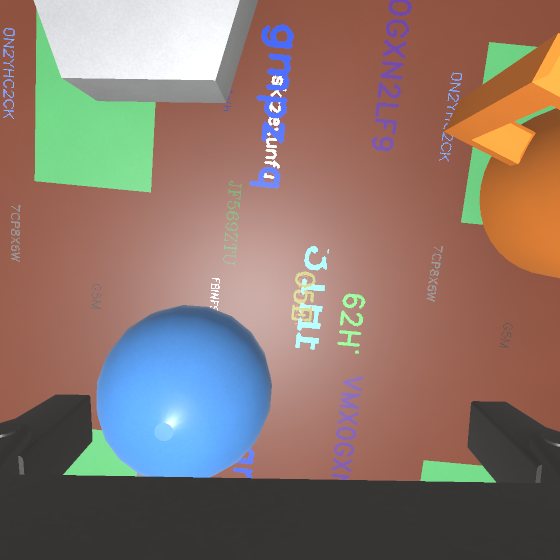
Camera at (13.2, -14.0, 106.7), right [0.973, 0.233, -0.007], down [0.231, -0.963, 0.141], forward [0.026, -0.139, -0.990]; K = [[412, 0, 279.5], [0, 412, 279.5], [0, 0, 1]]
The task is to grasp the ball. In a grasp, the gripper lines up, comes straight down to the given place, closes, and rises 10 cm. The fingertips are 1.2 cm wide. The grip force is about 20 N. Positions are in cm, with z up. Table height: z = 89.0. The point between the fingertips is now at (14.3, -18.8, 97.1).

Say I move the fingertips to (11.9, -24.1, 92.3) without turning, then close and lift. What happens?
It slips out as the fingers close.
